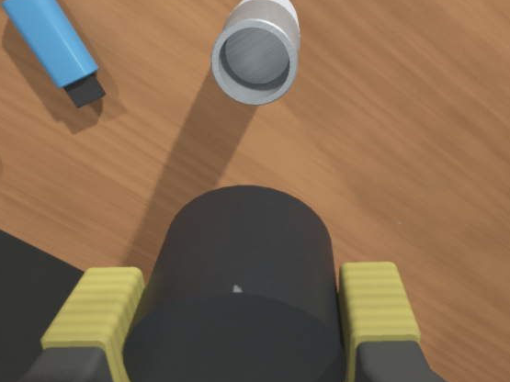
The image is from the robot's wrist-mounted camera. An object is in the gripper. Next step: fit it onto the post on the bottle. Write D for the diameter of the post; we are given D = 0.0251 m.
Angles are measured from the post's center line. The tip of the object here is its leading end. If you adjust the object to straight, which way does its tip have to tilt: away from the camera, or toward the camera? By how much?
Away from the camera, 5 degrees
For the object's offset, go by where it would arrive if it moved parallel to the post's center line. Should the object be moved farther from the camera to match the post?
No
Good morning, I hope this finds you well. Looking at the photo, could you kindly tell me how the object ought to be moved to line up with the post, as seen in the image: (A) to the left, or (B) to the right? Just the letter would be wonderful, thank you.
A
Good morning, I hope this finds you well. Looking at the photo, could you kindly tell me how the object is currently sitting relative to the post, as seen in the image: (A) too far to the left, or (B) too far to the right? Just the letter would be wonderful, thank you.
B
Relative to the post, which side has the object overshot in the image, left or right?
Right
